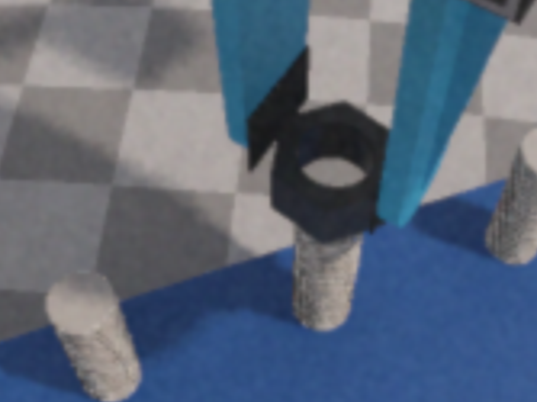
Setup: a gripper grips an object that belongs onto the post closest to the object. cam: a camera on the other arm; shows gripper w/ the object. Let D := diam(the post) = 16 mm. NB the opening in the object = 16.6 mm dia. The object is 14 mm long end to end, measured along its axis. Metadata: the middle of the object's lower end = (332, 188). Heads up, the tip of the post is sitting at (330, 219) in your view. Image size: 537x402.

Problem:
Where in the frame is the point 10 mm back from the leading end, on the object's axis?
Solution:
(334, 163)
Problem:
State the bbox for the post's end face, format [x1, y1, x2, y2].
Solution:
[298, 192, 361, 246]
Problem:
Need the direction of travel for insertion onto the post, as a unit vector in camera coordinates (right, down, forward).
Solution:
[0.01, 0.41, 0.91]
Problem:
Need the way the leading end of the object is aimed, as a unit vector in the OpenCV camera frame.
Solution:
[0.01, 0.41, 0.91]
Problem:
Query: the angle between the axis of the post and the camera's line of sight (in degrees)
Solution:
32
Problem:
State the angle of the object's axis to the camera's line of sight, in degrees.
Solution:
34
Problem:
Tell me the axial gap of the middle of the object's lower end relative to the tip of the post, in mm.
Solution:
6.1
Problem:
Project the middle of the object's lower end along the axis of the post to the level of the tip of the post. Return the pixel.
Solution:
(330, 203)
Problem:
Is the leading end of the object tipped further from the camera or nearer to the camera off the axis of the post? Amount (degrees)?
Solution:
0 degrees
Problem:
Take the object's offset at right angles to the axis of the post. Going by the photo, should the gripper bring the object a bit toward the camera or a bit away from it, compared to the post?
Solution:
A bit toward the camera, 4.2 mm.
